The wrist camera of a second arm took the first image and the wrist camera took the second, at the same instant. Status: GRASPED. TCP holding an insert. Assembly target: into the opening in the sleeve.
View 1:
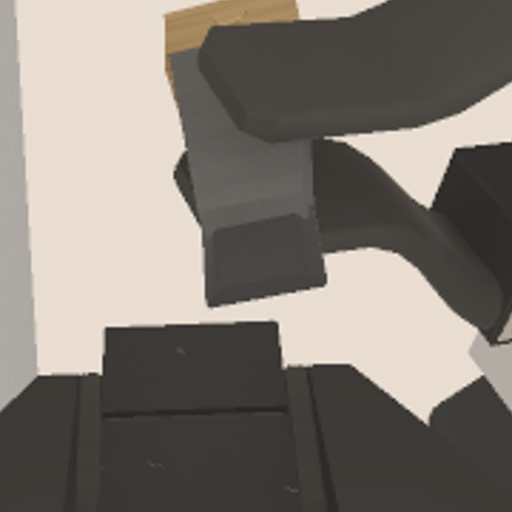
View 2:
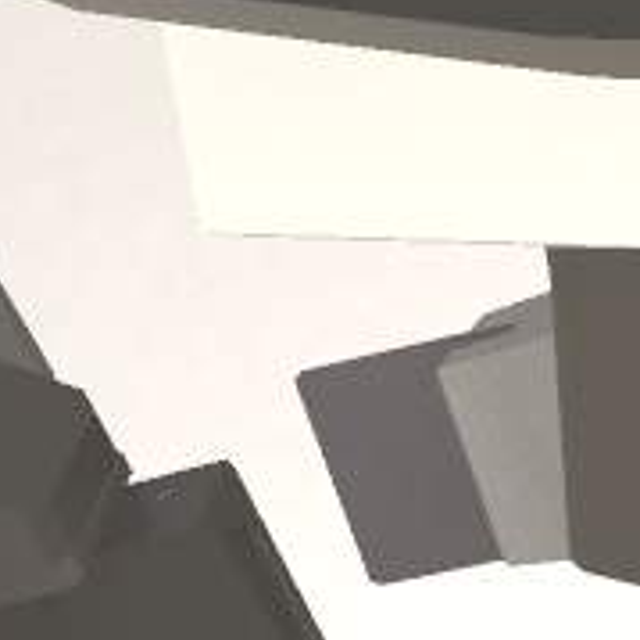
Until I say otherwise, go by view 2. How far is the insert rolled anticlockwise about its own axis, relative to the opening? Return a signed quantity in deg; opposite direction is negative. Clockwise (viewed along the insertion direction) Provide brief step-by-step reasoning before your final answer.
Across its tip, its midline runs from [303, 373] to [377, 569]
Matched to the opening, that would run from [296, 384] to [383, 557]
So it's rolled about 12° clockwise
Answer: -12
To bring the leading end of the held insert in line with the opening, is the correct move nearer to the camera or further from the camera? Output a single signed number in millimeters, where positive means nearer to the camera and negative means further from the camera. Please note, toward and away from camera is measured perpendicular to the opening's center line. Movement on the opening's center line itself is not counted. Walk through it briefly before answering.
View 2: tip at [340, 472], opening at [281, 606]
View 1: tip at [264, 288], opening at [191, 342]
Let g be the gap along the axis, d the offset away from view 2's camera, and s the offset downward in view 2
s ≈ -5.5 mm
In view 2 it looks 4.0 mm out along the axis: 0.91 g + 0.41 d + 0.01 s = 4.0
In view 1 it looks 6.6 mm across the axis (right is positive): -0.52 d - 0.85 s = 6.6
Solving: g = 6.1 mm, d = -3.7 mm
Answer: -3.7
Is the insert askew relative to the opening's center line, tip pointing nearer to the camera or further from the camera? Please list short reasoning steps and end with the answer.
If it were straight, the insert would be seen about 68° from end-on
It's seen about 64° from end-on
Its tail end leans 68 - 64 = 4° nearer to the camera, so its tip points further from the camera
Answer: Further
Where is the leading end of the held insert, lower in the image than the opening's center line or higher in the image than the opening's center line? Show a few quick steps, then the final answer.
Tip at [340, 472], opening at [281, 606]
Gap along the axis ≈ 6.1 mm
Pushed straight in, it lands at [223, 502]
Its miss has a component of 114.8 px toward the top of the picture
Scale that way ≈ 20.94 px/mm
Offset = 114.8 / 20.94 = 5.5 mm
Answer: Higher
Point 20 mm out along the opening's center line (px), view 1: [183, 184]
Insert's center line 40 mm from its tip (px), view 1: [237, 53]
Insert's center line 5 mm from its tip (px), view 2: [437, 451]
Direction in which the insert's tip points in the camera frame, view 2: [-0.94, 0.21, 0.27]
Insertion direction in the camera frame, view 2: [-0.95, 0.24, 0.21]
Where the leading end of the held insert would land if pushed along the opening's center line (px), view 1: [270, 342]
